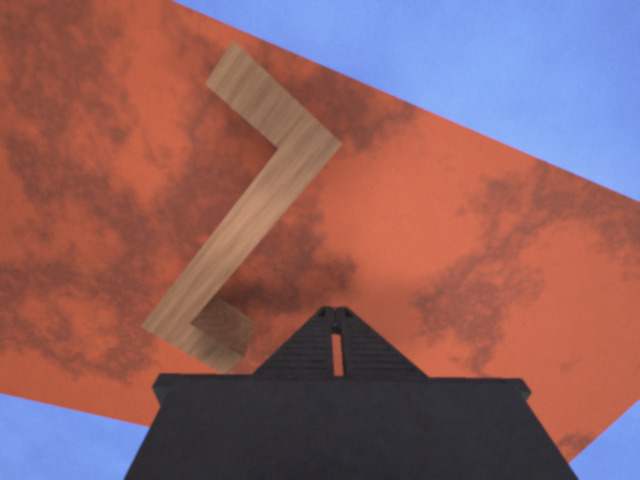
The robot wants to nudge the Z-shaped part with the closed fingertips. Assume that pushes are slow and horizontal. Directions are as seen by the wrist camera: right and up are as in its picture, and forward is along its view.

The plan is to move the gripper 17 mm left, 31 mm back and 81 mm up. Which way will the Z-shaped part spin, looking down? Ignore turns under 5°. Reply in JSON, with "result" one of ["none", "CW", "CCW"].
{"result": "CCW"}
